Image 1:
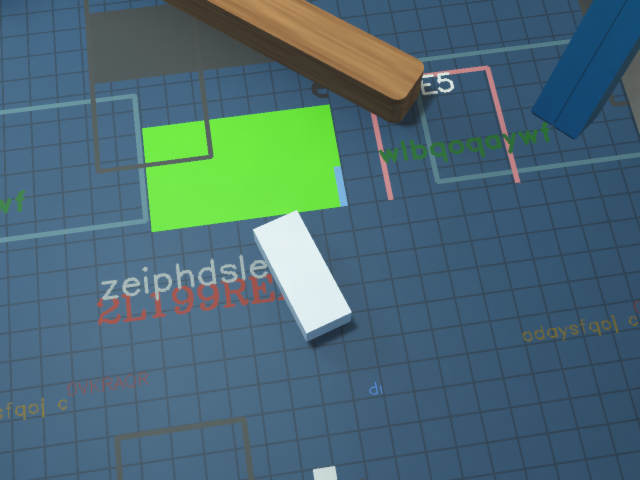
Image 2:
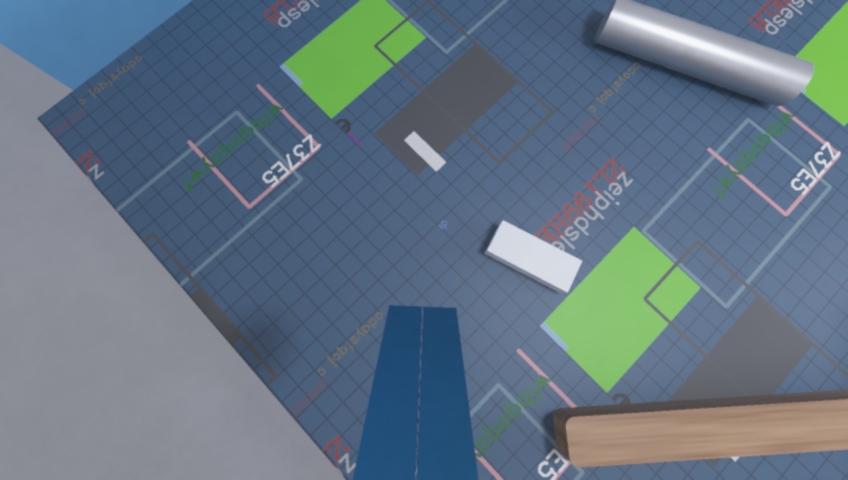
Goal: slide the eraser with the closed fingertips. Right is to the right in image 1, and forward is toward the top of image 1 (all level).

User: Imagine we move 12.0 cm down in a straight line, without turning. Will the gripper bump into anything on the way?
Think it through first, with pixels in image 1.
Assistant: Path of the gripper's tip: [563, 116] to [498, 257]
Height above the table: 16.5 cm to 4.4 cm
Nothing is in the way.
Answer: No
